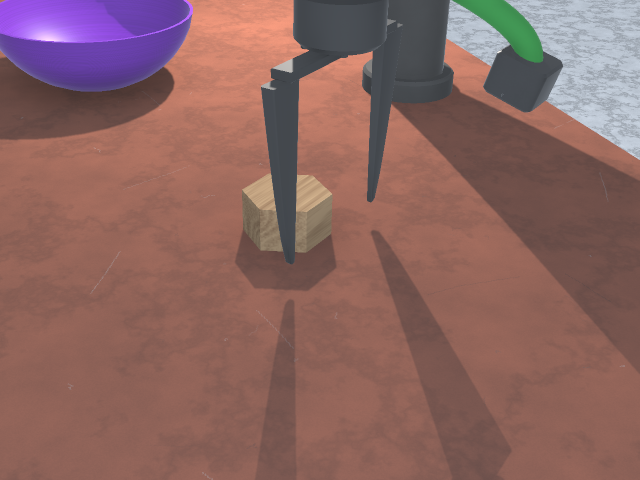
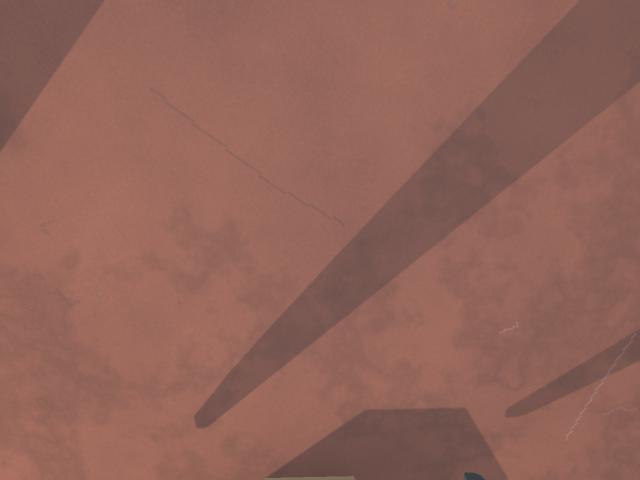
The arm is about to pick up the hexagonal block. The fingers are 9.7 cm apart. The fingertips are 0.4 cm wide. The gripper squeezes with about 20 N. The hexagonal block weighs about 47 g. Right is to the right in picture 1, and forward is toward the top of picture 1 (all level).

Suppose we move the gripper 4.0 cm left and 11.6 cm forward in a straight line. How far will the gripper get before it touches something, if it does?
About 3.7 cm
